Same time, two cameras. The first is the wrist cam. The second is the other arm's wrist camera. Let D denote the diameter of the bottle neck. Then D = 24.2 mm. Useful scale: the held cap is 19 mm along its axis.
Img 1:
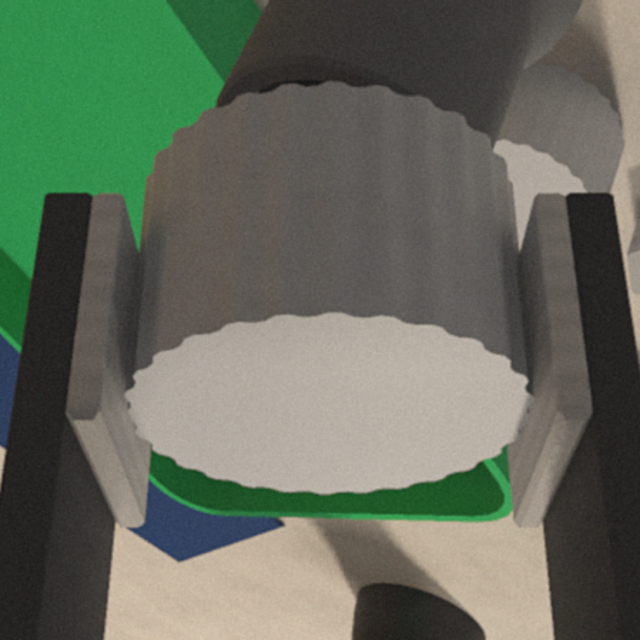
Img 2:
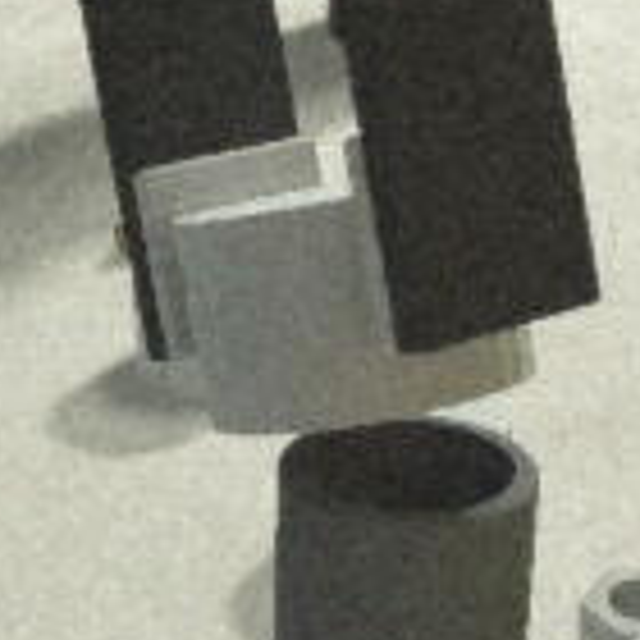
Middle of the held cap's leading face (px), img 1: [329, 207]
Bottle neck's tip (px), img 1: [340, 164]
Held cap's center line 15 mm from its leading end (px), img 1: [329, 369]
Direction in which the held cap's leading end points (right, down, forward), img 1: [0.00, -0.87, 0.49]
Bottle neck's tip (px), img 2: [407, 464]
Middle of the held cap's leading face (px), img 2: [374, 397]
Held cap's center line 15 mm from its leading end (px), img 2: [344, 234]
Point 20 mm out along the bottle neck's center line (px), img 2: [417, 260]
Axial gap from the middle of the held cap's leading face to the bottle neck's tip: 7 mm
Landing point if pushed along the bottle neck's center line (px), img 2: [371, 467]
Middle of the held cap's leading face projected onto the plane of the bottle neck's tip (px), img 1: [356, 144]
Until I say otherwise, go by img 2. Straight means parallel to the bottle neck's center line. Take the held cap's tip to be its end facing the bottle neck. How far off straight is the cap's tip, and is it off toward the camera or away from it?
15°, toward the camera
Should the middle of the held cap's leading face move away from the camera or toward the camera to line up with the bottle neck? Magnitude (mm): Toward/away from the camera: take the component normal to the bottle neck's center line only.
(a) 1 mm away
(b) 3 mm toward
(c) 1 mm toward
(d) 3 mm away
a
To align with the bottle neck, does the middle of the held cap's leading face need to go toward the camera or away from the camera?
Away
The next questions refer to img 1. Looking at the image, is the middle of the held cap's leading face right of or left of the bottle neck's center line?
Right
